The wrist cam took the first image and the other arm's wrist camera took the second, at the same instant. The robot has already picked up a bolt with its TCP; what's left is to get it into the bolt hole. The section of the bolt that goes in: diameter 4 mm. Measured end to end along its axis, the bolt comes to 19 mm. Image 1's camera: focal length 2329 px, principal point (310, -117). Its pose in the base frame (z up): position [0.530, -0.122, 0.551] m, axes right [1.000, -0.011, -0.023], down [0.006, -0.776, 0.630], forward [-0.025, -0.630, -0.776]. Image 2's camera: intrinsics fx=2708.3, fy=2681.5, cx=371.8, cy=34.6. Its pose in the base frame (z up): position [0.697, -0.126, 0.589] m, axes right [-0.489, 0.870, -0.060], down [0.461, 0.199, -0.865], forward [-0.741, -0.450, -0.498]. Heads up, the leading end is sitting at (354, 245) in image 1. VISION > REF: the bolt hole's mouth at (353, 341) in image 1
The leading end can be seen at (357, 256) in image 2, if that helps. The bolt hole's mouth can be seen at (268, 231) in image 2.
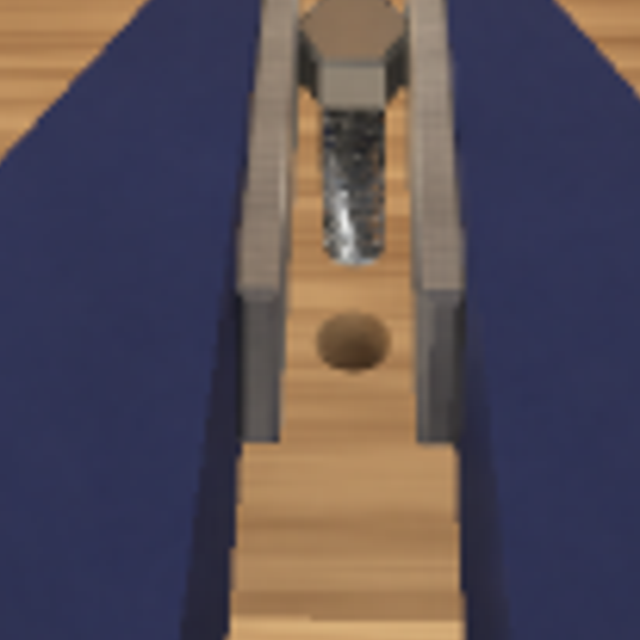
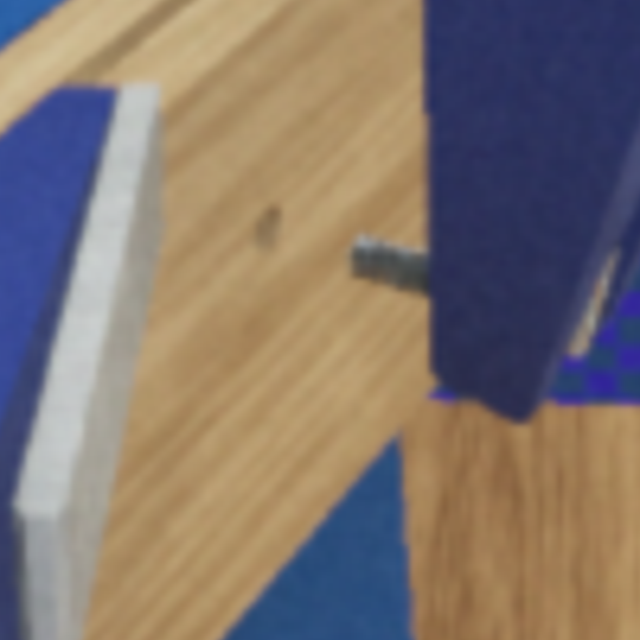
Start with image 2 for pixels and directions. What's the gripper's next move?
It's lined up and straight, so slide it straight in.
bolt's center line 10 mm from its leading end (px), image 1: (353, 132)
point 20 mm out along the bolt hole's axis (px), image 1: (353, 123)
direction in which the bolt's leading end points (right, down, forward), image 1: [0.02, 0.78, 0.63]
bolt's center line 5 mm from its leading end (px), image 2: (407, 269)
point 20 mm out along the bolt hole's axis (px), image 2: (466, 284)
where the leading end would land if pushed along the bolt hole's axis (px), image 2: (268, 232)
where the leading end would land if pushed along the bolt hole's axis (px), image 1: (354, 340)
